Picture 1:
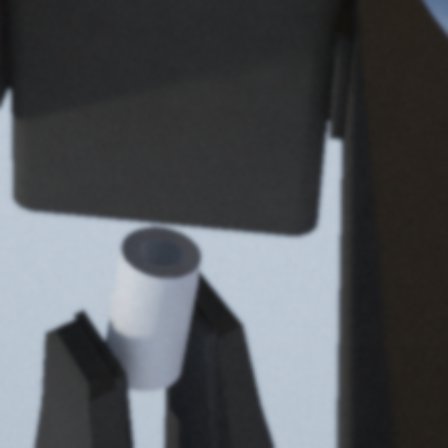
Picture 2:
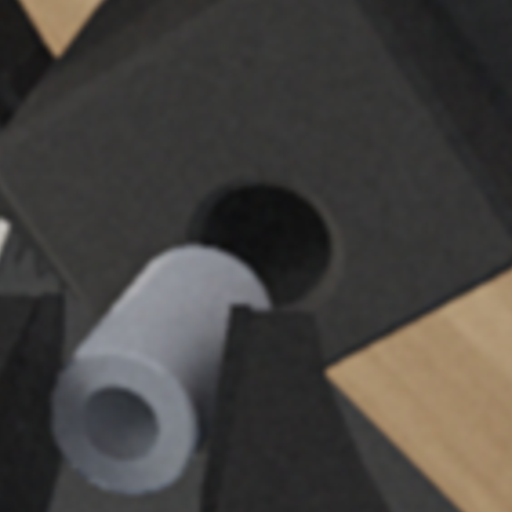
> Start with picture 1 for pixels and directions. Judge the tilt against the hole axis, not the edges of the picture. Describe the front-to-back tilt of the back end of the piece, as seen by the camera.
Leaning toward the camera
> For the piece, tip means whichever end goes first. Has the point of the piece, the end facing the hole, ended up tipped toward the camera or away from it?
Away from it
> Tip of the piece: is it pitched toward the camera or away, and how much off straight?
Away, 4°
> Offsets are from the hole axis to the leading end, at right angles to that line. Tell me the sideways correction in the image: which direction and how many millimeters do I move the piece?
Right, 0.8 mm
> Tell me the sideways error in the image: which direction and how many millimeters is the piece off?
Left, 0.8 mm
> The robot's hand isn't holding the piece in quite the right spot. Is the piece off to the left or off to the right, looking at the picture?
It's off to the left.
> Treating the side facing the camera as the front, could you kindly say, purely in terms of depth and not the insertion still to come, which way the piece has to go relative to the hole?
Toward the back
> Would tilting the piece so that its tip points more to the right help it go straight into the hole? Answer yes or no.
no
